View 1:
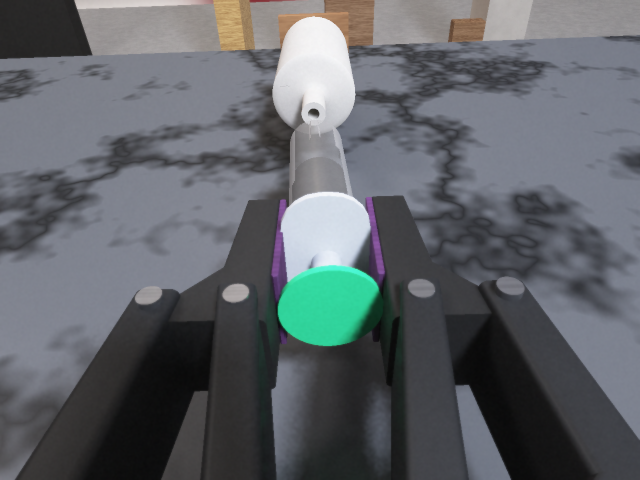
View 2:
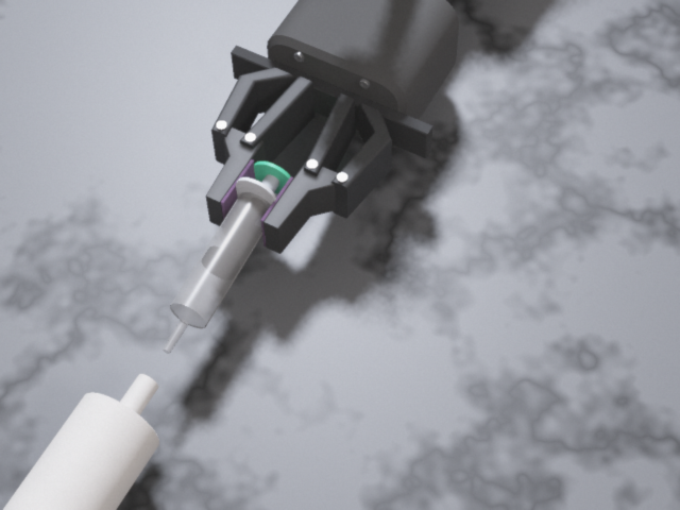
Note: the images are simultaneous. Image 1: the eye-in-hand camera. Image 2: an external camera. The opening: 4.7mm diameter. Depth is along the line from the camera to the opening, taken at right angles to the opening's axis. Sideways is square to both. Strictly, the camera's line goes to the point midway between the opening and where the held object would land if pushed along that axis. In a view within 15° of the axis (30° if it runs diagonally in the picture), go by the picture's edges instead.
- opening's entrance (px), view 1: (313, 113)
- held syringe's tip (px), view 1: (314, 123)
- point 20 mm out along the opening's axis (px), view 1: (313, 135)
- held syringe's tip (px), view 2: (166, 351)
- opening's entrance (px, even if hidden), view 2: (148, 381)
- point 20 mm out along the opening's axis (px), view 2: (174, 343)
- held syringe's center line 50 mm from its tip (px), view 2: (223, 258)
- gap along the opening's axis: 14.3 mm
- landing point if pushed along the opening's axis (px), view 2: (147, 378)
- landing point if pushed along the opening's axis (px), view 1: (314, 108)

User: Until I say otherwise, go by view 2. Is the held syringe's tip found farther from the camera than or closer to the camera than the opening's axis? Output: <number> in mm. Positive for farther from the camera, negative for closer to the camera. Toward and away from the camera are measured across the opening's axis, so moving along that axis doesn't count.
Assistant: -1.8

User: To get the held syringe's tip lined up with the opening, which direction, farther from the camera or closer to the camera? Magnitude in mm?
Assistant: farther, 1.8 mm

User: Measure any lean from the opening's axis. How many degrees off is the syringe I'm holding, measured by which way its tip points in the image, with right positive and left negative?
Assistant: 3°

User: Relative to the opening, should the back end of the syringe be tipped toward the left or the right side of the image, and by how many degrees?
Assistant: Toward the right side, 3 degrees

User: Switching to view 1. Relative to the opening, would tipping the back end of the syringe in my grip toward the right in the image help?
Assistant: No

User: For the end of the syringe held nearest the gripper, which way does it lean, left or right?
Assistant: right
